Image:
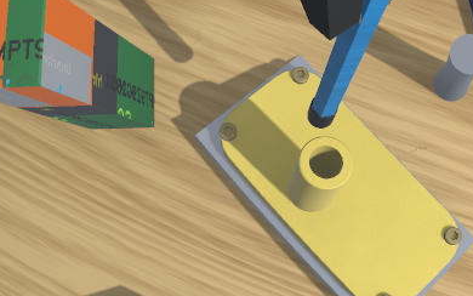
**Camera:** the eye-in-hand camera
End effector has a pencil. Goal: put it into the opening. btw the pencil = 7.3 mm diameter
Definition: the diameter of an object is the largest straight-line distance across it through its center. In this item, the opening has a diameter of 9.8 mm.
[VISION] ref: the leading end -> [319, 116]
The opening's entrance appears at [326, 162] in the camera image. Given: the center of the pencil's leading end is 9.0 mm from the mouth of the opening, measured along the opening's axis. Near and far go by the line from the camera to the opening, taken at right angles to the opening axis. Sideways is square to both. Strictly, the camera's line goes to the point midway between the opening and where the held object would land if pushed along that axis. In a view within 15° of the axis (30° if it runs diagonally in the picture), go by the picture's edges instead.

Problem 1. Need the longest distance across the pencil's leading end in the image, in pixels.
19 px
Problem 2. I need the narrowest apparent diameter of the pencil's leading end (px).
18 px
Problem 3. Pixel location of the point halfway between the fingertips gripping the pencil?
[365, 5]
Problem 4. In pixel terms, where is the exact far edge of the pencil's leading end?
[323, 108]
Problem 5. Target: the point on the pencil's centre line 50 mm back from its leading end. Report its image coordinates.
[352, 38]
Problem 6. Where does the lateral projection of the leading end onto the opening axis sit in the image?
[330, 153]
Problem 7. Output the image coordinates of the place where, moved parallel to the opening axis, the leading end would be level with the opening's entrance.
[315, 126]
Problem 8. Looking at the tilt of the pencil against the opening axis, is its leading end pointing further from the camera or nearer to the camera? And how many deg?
0°
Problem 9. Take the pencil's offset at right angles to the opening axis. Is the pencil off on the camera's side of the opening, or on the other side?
the other side
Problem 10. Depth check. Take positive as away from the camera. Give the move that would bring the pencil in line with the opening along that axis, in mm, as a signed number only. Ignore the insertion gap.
-8.3
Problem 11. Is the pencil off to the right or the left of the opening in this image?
The left
